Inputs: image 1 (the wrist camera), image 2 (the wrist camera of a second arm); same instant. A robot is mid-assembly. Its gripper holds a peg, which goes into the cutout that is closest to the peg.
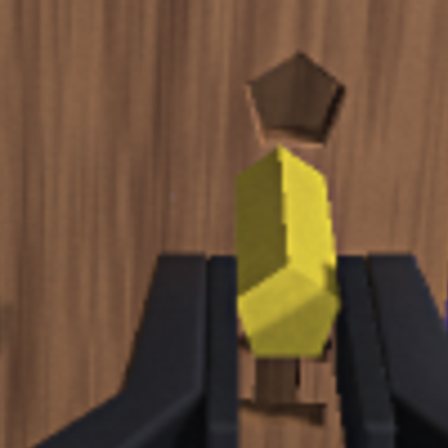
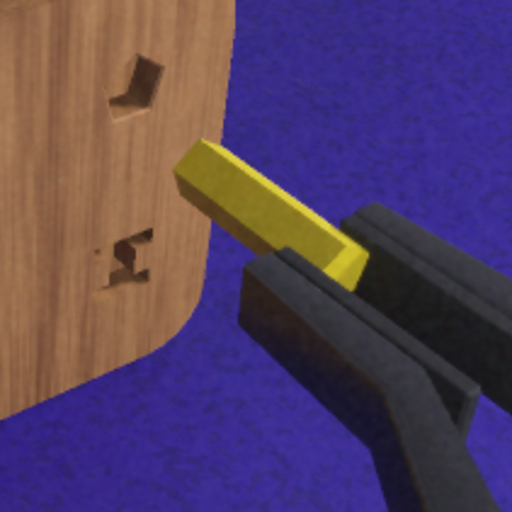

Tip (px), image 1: (279, 190)
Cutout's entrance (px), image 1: (295, 104)
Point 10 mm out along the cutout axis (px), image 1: (299, 133)
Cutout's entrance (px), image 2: (133, 88)
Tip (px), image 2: (197, 166)
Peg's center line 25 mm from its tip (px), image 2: (316, 256)
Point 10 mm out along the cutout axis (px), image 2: (174, 116)
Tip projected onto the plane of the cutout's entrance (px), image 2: (121, 111)
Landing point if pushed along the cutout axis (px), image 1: (274, 131)
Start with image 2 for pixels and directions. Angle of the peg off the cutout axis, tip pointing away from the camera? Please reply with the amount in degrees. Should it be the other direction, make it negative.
0
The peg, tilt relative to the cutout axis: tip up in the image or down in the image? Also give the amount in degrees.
Up, 1 degree
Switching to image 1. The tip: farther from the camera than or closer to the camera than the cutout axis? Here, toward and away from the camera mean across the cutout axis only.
Farther
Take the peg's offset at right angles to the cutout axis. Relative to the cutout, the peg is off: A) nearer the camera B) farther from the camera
B
